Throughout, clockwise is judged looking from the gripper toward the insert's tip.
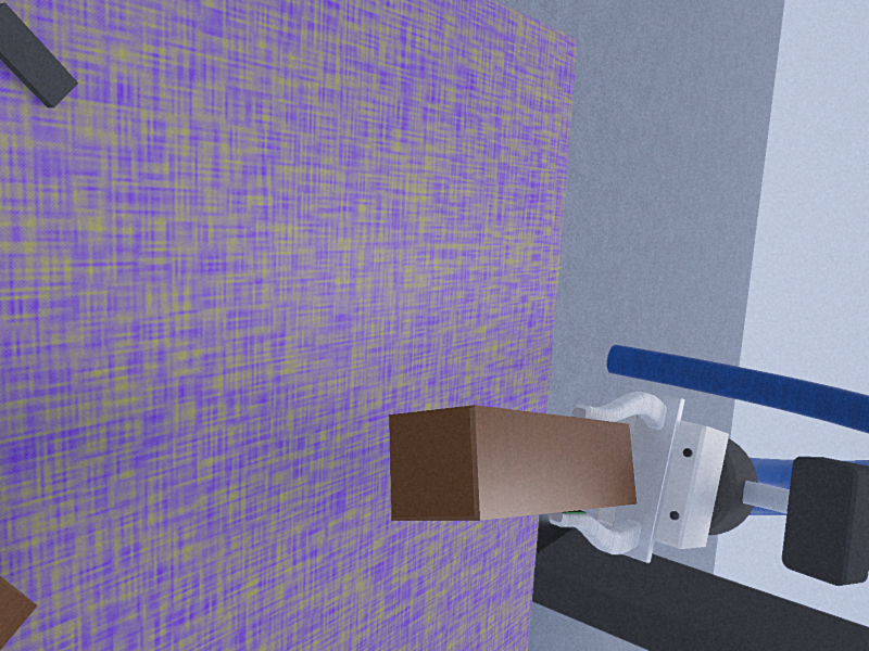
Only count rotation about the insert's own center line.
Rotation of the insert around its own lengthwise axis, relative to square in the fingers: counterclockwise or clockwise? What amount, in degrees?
17 deg clockwise
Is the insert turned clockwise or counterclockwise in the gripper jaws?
clockwise
